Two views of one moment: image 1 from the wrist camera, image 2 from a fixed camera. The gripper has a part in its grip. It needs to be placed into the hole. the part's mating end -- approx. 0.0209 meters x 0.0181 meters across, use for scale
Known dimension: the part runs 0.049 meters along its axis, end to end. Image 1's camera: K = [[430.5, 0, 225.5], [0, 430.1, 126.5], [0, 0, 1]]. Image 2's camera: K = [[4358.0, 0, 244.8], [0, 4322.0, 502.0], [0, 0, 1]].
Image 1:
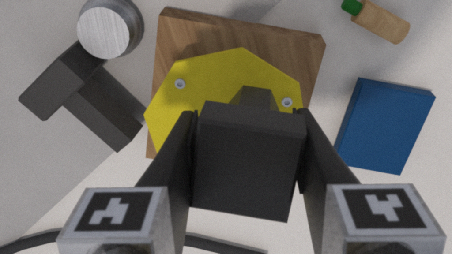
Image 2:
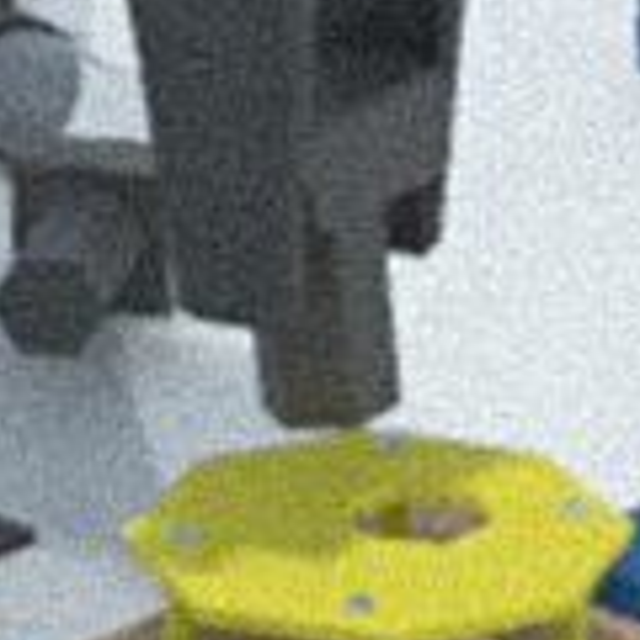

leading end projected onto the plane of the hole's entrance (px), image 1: (253, 97)
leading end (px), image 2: (331, 405)
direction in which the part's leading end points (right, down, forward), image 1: [0.11, -0.41, 0.91]
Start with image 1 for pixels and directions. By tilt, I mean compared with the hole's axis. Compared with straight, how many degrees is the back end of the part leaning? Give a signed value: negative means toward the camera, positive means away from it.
-4°
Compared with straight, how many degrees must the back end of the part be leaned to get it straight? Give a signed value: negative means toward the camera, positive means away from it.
+4°
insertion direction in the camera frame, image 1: [0.04, -0.47, 0.88]
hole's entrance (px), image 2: (420, 512)
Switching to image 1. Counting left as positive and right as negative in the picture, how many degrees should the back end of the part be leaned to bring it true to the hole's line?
-4°
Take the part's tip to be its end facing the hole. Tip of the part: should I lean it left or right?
Left.
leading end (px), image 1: (253, 109)
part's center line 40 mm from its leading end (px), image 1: (246, 159)
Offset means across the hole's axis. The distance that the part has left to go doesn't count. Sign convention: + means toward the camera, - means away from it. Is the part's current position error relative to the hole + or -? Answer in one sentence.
The error is +.
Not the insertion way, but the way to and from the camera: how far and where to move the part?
17.2 mm farther from the camera
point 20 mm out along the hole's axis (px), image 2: (421, 381)
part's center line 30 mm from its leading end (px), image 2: (309, 210)
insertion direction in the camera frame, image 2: [0.02, 0.91, 0.41]
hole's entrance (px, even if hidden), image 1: (243, 134)
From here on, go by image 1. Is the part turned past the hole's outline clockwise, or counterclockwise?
counterclockwise
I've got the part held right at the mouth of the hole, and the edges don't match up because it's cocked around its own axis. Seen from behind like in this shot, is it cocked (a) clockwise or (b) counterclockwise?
b
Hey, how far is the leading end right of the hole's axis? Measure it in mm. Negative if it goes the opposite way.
3.9
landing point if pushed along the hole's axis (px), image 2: (332, 477)
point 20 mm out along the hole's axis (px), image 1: (243, 159)
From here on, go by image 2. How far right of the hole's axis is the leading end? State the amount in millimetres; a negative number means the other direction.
-12.5
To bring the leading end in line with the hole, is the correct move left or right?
right
